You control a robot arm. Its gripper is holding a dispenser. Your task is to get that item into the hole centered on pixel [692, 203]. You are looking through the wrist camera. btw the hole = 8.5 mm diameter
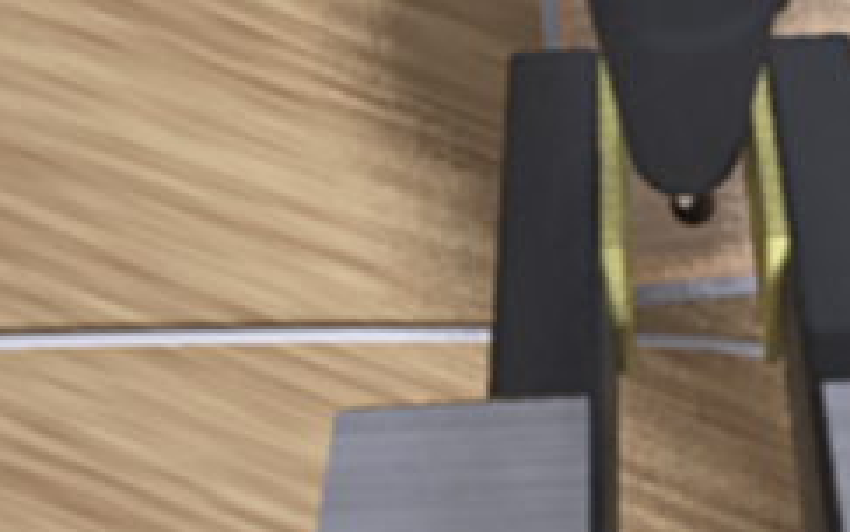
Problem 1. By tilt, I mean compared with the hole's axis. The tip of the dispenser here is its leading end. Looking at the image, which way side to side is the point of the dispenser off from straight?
Right
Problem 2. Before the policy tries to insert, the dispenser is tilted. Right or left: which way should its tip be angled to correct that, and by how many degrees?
Left, 5 degrees
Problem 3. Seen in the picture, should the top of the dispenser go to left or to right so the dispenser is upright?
right
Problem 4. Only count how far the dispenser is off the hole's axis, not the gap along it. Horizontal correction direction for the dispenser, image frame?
right
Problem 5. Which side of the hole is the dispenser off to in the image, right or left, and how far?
Left, 5.1 mm
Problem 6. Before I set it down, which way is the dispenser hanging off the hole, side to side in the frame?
Left
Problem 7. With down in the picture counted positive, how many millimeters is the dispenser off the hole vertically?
4.6 mm
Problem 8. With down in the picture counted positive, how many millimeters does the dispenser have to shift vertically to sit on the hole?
-4.6 mm
